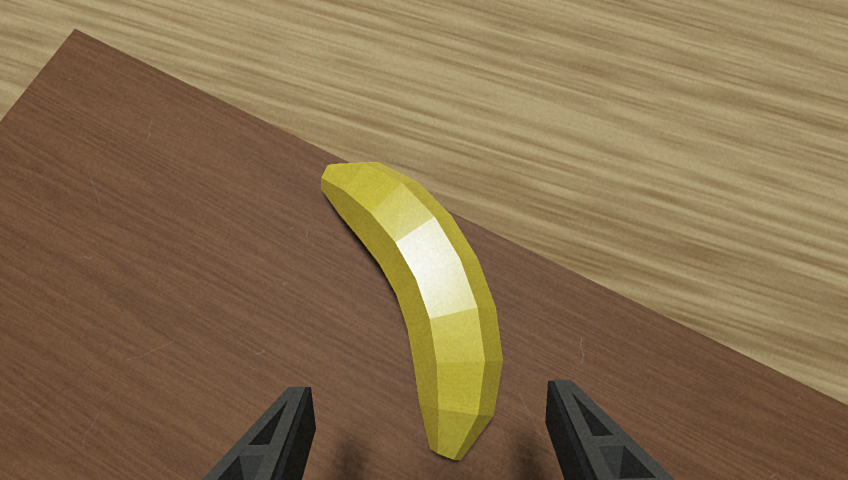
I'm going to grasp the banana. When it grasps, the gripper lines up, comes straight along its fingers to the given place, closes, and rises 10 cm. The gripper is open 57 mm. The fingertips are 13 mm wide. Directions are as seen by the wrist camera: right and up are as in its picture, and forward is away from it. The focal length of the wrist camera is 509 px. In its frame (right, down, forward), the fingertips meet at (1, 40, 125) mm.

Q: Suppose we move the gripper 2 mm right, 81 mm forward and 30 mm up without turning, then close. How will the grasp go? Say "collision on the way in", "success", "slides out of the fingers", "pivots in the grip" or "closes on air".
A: success
